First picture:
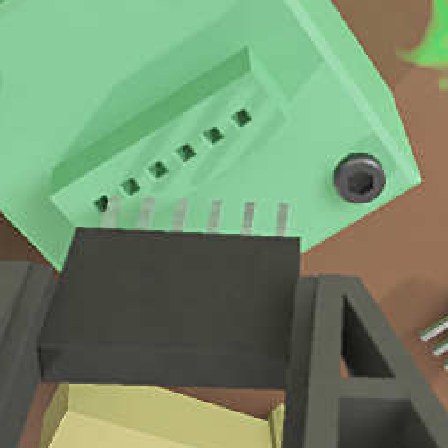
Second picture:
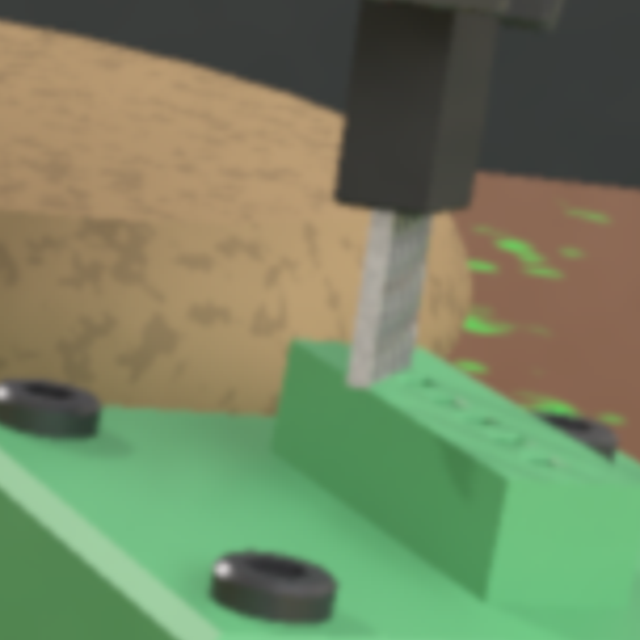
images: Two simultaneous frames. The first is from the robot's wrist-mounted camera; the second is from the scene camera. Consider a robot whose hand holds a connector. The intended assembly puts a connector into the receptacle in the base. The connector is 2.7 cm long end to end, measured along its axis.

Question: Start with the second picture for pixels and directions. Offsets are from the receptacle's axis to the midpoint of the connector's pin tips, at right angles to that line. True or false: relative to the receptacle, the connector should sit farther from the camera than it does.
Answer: True

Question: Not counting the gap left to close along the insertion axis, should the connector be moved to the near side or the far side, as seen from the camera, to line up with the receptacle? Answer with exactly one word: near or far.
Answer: far

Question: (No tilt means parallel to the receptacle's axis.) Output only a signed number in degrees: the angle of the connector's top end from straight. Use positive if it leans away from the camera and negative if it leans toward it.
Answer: 8.2

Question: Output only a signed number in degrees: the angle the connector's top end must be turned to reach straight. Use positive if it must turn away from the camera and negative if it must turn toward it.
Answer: -8.2

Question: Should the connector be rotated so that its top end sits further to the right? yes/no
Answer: yes

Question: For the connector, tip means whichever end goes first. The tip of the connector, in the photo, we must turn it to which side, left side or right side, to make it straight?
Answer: left

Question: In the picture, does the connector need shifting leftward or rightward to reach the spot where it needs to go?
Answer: It needs shifting rightward.
